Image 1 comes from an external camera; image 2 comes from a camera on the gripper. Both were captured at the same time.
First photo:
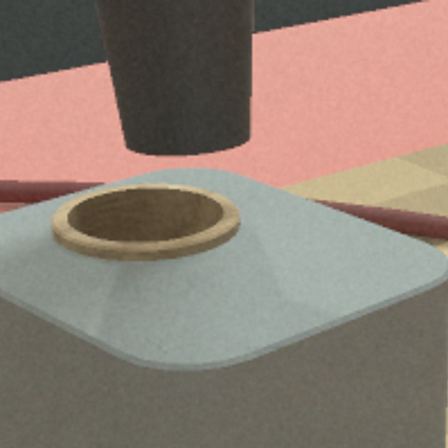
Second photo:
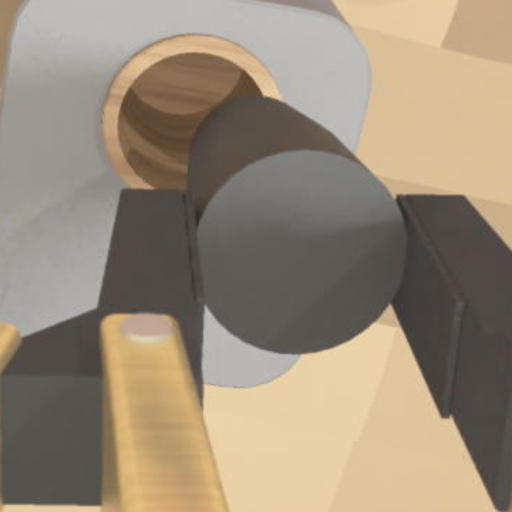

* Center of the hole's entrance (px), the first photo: (145, 214)
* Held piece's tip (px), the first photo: (188, 140)
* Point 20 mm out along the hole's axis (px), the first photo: (136, 80)
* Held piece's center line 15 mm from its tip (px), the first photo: (178, 37)
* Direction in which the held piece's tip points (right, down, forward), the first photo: [0.04, 0.88, 0.47]
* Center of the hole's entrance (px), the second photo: (193, 126)
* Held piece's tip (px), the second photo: (252, 157)
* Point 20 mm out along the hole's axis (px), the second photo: (199, 169)
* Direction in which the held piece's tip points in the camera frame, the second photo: [-0.03, -0.30, 0.95]
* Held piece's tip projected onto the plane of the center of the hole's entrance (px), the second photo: (246, 138)
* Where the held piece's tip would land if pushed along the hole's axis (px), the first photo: (191, 201)
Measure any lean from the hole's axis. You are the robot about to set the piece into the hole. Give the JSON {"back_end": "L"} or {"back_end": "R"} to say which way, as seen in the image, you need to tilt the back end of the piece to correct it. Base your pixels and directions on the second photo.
{"back_end": "L"}
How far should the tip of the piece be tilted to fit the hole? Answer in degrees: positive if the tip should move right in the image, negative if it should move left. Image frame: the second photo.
+2.7°
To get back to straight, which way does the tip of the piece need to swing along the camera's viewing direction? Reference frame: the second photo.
Toward the camera
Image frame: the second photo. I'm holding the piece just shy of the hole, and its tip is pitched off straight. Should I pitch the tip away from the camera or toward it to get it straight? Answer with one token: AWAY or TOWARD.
TOWARD
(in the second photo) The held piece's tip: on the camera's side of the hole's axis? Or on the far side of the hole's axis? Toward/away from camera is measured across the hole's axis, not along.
Far side
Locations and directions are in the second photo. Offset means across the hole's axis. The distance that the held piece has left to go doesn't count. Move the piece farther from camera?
No
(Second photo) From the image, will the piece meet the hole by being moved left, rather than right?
Yes
